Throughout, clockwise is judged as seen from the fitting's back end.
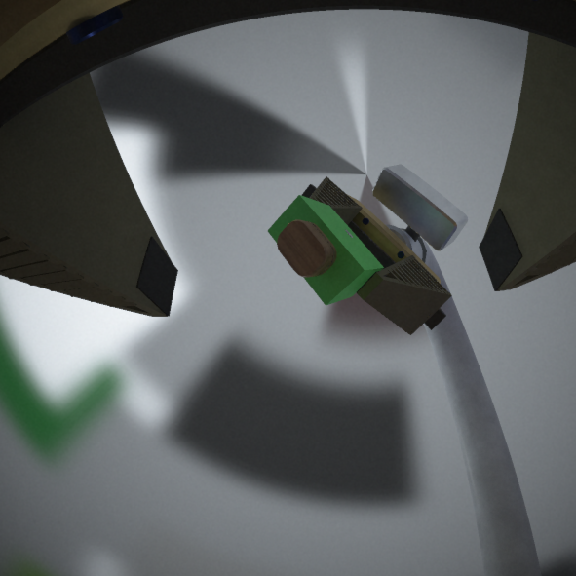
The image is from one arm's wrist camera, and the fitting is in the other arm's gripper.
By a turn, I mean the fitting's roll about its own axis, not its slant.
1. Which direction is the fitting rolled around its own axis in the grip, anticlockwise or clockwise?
Anticlockwise
